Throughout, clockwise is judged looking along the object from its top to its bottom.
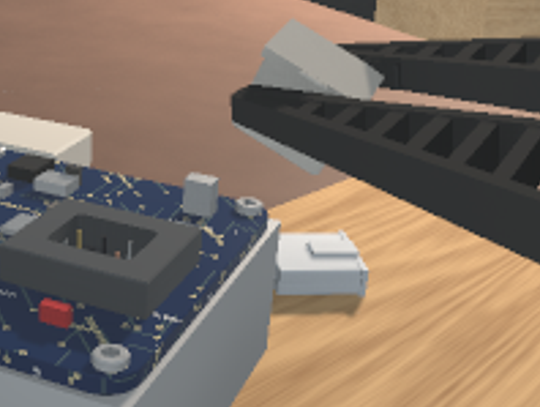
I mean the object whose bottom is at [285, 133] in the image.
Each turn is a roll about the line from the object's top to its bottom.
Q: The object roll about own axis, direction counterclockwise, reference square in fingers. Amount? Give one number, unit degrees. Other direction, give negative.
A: +11
